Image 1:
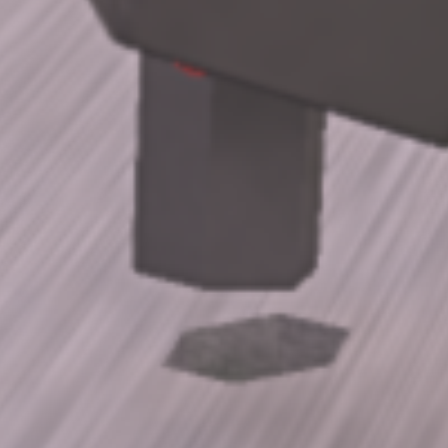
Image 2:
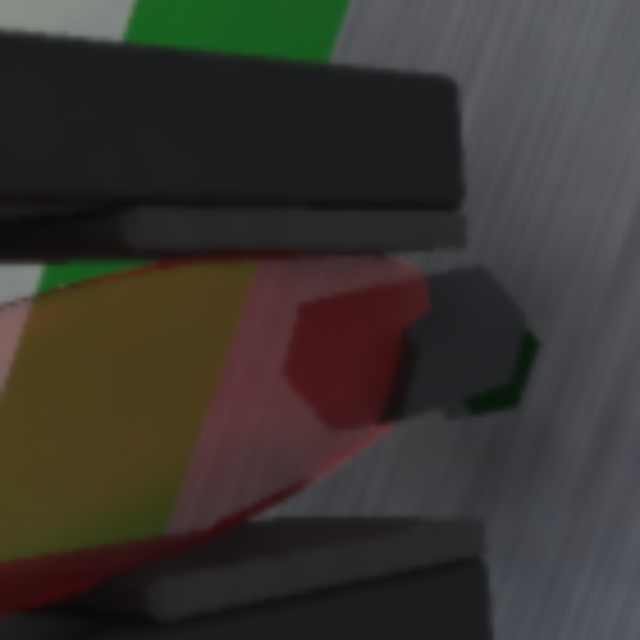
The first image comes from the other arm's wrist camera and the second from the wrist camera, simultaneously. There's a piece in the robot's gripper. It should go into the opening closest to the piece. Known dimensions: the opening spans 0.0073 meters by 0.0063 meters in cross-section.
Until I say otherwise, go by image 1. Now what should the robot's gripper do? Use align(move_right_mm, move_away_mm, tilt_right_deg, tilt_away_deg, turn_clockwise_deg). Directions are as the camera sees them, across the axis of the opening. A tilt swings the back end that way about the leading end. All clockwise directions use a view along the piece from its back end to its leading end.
align(0.8, 1.6, -9, -8, 0)
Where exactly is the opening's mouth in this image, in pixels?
x=256, y=347
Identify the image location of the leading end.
x=225, y=273
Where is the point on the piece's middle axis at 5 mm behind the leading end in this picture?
x=231, y=134
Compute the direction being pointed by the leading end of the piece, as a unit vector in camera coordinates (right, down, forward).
[-0.08, 0.94, 0.33]
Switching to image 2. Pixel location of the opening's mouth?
x=471, y=355
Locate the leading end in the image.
x=467, y=328
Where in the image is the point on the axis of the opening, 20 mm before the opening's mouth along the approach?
x=309, y=373
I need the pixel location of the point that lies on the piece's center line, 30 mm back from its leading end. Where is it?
x=43, y=450
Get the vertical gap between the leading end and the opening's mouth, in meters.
0.0035 m
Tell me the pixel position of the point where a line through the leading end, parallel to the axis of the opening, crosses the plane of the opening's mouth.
x=490, y=326
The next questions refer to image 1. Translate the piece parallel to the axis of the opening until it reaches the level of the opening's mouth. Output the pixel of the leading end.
x=235, y=365
